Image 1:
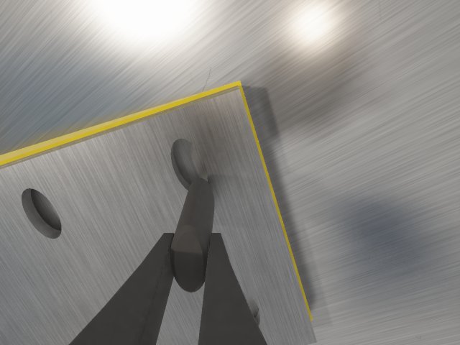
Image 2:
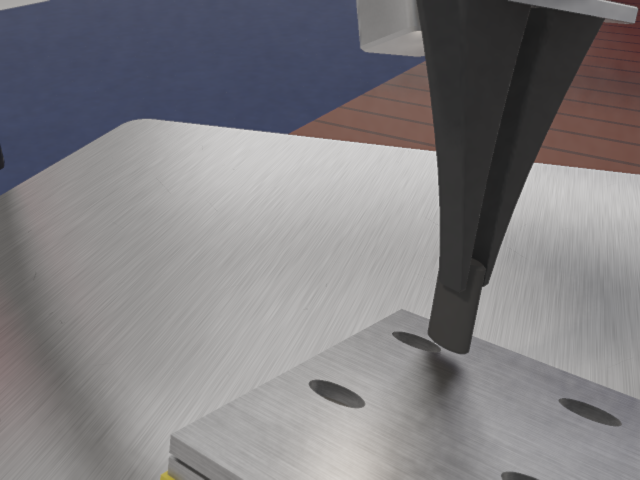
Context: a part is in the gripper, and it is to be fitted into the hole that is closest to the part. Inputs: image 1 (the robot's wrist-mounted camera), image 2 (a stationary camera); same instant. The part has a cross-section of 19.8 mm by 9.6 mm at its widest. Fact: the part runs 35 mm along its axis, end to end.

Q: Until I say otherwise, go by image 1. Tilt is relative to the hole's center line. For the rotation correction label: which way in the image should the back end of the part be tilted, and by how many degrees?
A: Right, 2°

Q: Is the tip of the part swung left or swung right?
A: It's swung right.

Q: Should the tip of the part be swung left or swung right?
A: It should be swung left.

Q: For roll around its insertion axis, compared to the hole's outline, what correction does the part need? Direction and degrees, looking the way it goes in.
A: Counterclockwise 18°

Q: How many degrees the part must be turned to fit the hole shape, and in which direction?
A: 18° counterclockwise

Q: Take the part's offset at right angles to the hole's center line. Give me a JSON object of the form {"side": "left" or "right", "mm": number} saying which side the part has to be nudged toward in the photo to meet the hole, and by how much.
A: {"side": "left", "mm": 6}

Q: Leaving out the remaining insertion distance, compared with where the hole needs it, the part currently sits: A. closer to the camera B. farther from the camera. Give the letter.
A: B

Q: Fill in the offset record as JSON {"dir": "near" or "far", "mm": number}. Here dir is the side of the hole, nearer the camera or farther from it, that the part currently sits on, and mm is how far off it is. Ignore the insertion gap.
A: {"dir": "far", "mm": 11}

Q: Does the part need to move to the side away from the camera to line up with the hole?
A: No
